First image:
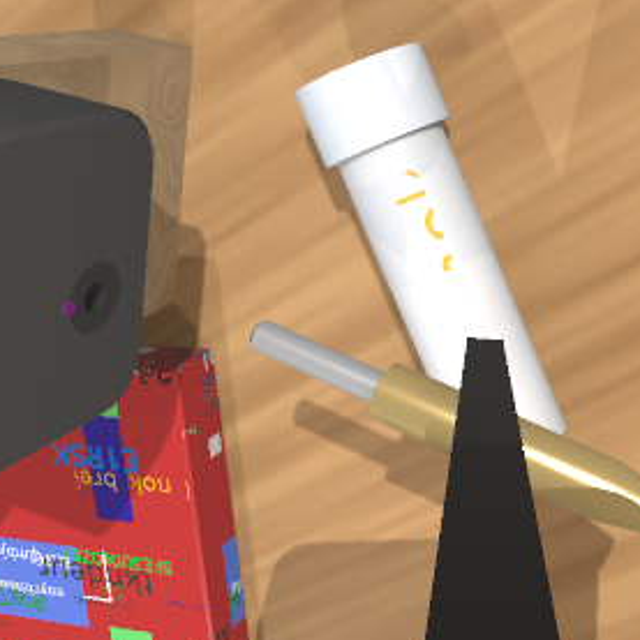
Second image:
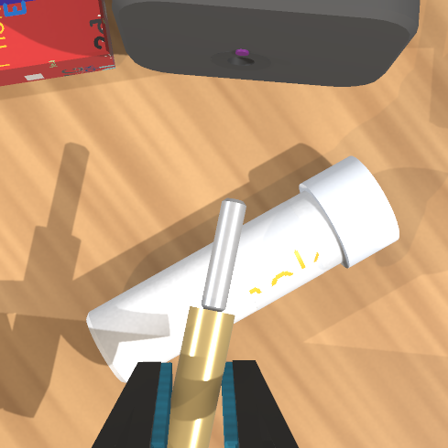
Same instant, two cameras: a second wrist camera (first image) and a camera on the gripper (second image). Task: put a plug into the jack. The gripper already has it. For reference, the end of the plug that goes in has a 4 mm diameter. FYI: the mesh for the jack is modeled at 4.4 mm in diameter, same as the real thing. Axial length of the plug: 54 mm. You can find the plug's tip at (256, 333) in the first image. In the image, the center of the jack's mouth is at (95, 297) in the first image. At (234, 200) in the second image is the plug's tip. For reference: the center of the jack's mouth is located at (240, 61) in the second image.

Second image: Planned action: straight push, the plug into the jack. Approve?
Not yet. Swing the plug's tail end 7 degrees to the right, pivoting on its tip. Move the plug 0.7 mm to the left and 2.3 mm nearer to the camera. Then slide it straight in.
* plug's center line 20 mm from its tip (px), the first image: (399, 397)
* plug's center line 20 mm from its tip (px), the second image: (209, 322)
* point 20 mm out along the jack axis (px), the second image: (231, 186)
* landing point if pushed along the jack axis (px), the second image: (245, 65)
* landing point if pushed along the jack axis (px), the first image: (107, 287)
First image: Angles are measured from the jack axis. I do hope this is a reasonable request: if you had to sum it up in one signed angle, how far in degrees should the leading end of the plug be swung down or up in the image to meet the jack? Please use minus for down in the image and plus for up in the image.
-7°
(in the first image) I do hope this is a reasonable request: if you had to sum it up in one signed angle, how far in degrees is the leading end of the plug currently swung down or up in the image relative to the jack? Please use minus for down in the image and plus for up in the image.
+7°
